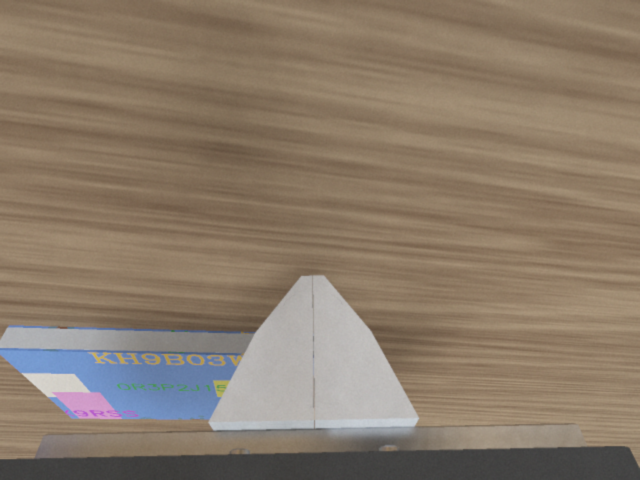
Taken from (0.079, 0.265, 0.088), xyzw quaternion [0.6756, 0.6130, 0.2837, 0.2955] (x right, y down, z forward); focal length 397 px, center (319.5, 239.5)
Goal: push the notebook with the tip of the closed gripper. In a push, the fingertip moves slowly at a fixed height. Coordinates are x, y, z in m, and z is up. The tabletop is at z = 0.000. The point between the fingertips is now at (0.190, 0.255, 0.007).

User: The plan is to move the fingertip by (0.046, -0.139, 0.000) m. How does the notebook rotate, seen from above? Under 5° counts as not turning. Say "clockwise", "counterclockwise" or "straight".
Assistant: counterclockwise

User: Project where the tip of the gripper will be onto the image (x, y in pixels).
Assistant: (14, 361)

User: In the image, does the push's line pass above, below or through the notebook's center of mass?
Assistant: Above it
